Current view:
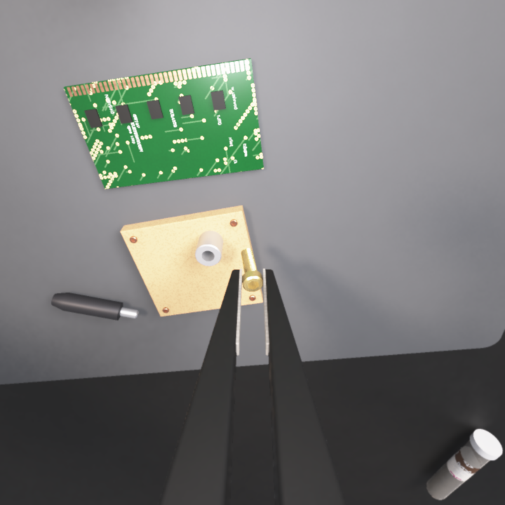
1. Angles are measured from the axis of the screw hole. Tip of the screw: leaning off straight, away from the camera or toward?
Toward

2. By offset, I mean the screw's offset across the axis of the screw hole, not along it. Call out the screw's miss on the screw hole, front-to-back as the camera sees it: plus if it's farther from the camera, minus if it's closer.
-5.8 mm

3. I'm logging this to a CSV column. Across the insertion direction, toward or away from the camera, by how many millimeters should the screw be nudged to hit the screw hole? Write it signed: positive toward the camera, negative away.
-5.8

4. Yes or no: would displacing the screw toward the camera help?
No

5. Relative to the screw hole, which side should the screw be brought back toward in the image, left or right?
Left

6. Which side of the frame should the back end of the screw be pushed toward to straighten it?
Left

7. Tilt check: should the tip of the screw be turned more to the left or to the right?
right
